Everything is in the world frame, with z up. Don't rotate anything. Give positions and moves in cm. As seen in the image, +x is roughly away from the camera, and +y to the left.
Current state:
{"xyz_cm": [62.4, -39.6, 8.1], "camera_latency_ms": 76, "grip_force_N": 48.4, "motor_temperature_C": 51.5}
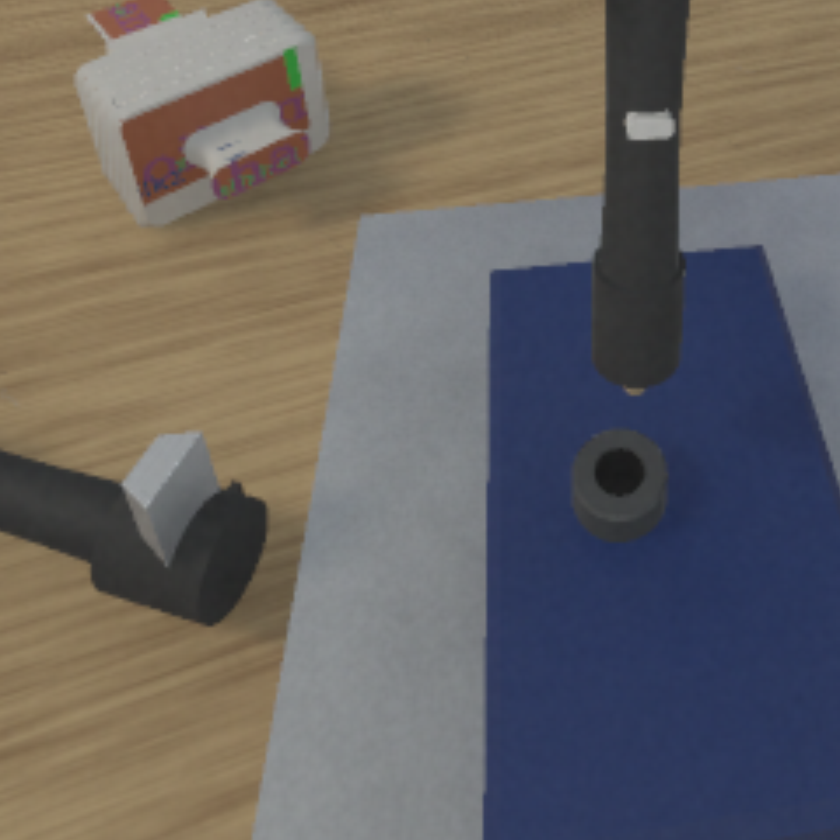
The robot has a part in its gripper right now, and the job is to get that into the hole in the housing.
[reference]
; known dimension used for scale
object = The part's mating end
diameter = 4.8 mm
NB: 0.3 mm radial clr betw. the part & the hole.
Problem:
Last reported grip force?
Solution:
48.4 N

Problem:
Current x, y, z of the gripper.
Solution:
[62.4, -39.6, 8.1]
